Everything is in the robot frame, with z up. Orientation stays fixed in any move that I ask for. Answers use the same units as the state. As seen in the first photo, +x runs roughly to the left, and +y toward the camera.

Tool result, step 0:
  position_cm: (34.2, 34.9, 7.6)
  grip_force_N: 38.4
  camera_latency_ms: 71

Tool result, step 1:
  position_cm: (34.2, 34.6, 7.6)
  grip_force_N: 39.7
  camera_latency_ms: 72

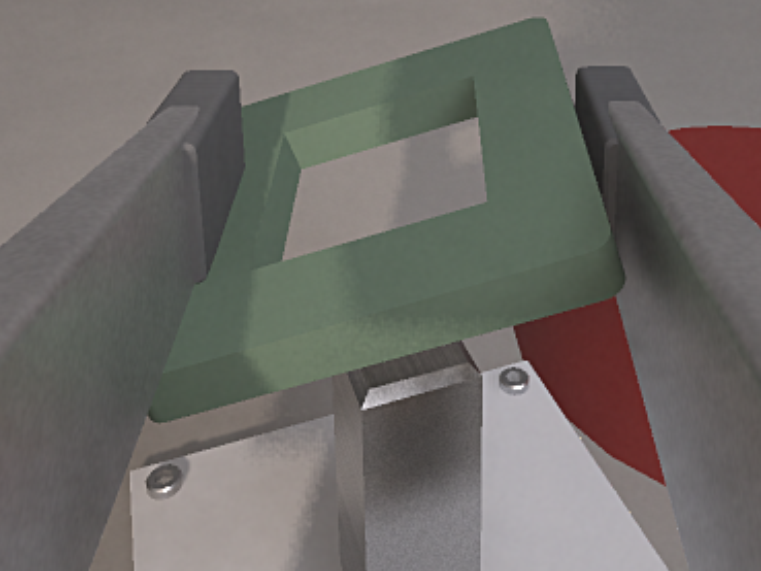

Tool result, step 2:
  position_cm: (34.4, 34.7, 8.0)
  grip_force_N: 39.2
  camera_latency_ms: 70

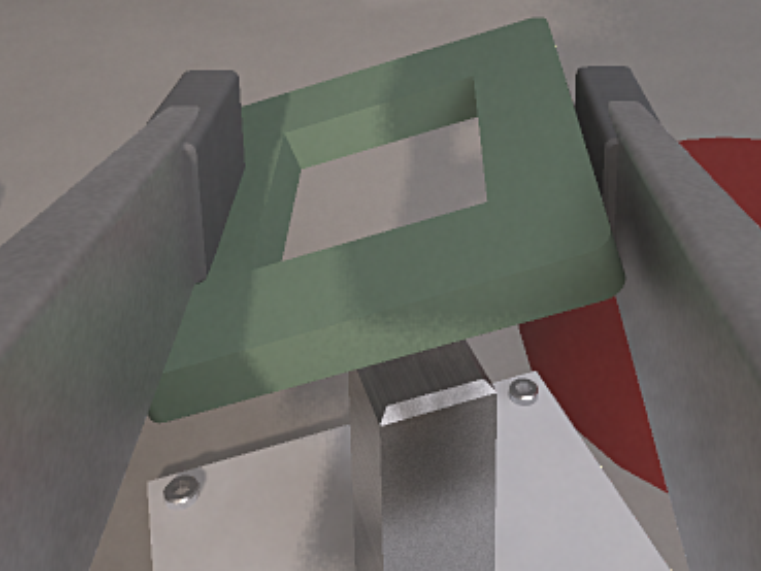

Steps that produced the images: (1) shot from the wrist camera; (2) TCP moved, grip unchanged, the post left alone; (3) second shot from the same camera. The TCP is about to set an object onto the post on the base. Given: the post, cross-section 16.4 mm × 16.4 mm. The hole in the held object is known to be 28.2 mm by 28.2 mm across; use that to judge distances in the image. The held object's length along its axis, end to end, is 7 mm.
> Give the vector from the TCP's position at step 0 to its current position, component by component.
(0.2, -0.2, 0.4)
